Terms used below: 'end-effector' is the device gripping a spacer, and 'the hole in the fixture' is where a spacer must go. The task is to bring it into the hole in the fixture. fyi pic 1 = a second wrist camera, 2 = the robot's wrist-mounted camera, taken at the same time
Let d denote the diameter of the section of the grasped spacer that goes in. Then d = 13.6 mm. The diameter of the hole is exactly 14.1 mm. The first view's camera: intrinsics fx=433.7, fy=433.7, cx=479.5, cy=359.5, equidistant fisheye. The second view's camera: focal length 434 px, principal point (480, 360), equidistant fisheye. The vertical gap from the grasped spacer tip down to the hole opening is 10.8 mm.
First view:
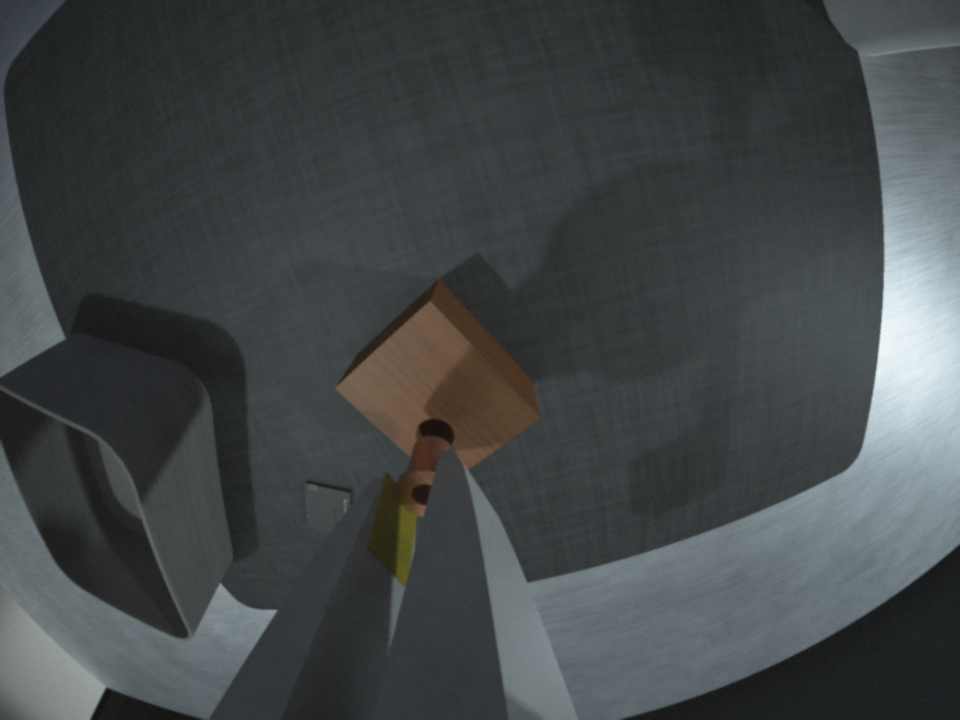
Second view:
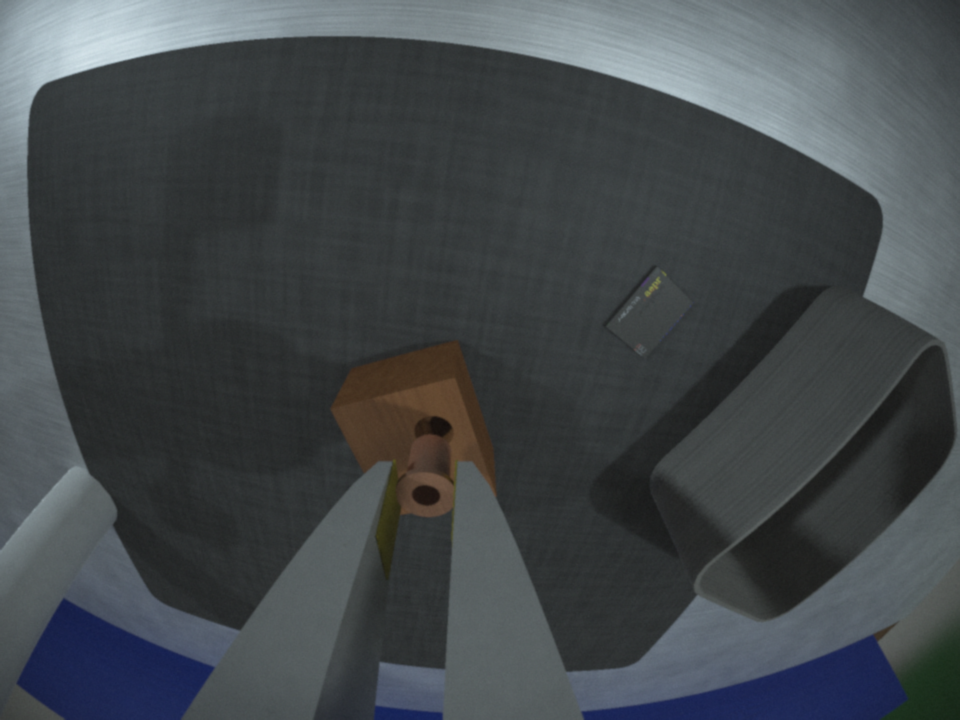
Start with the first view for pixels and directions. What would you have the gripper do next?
It's lined up and straight, so guide it straight in.
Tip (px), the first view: (432, 452)
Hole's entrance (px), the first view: (434, 435)
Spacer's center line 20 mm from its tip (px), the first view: (426, 491)
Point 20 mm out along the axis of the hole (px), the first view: (429, 469)
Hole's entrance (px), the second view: (433, 432)
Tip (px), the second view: (431, 451)
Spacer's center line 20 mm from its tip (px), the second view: (426, 491)
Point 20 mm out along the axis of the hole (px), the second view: (429, 468)
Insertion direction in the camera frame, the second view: [-0.02, -0.43, 0.90]
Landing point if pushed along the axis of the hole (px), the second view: (433, 432)
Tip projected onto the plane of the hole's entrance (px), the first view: (435, 435)
